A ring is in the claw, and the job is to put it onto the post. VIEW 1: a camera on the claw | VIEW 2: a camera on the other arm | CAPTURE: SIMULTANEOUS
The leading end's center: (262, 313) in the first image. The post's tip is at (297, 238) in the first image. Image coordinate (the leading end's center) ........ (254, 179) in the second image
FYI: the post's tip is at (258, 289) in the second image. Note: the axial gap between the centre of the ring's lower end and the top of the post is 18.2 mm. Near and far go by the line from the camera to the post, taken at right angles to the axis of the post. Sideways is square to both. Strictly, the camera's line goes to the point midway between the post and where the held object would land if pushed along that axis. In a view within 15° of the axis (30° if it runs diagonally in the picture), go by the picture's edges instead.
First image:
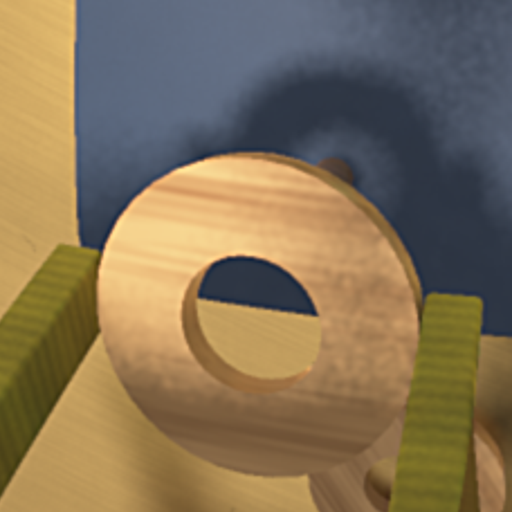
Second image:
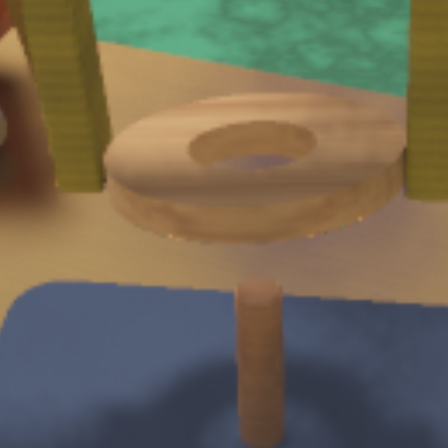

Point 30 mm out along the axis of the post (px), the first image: (234, 350)
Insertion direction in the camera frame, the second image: [0.10, 0.84, 0.53]
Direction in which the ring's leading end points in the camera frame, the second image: [0.13, 0.92, 0.38]
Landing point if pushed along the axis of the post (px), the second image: (256, 297)
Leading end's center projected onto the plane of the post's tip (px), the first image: (297, 250)

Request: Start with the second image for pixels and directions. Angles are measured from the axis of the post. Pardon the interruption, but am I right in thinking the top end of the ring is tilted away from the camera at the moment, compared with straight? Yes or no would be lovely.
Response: Yes

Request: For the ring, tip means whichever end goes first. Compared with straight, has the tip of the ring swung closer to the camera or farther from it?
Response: closer

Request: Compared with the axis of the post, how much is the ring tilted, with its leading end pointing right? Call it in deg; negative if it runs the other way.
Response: 3

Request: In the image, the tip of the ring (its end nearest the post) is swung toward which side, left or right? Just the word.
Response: right

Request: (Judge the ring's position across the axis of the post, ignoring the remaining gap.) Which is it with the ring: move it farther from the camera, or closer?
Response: Move it farther from the camera, 1.7 mm.

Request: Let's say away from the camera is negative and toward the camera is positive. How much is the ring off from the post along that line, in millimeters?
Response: +1.7 mm

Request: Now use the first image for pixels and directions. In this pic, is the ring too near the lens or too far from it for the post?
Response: Too far

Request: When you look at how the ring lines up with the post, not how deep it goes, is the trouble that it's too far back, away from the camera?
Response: Yes
